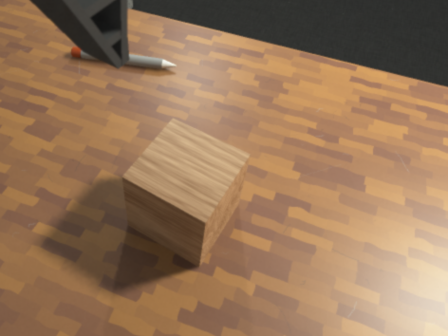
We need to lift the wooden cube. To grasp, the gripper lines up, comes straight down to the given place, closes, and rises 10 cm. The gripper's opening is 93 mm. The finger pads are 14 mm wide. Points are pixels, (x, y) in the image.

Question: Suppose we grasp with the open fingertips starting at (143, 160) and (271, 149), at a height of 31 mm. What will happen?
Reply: It slips out as the fingers close.
